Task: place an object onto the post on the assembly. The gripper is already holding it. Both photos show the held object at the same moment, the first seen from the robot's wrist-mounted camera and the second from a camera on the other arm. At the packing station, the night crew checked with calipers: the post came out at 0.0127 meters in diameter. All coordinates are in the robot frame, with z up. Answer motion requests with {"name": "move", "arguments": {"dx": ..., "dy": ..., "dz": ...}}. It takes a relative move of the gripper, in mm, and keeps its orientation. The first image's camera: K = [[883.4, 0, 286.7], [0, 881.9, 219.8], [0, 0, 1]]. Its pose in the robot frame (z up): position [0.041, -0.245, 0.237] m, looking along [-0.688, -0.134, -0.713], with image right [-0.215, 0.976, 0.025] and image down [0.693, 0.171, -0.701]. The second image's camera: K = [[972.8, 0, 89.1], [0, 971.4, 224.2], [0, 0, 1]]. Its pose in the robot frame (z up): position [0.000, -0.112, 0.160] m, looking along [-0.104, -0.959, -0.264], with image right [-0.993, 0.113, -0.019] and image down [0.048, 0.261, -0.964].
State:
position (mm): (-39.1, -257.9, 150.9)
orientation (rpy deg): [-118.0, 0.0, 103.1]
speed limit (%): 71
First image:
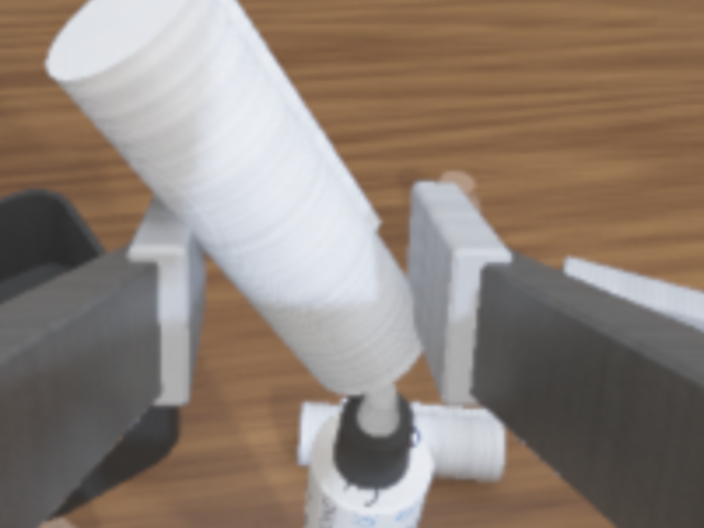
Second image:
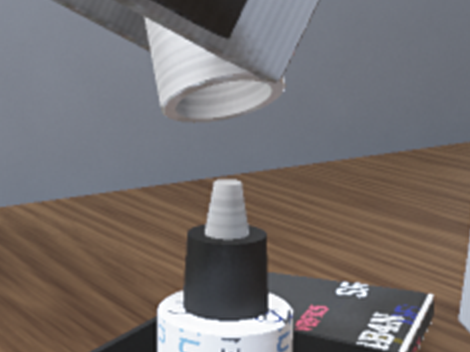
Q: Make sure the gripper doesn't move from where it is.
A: {"name": "move", "arguments": {"dx": 0.0, "dy": 0.0, "dz": 0.0}}
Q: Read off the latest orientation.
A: [-118.0, 0.0, 103.1]
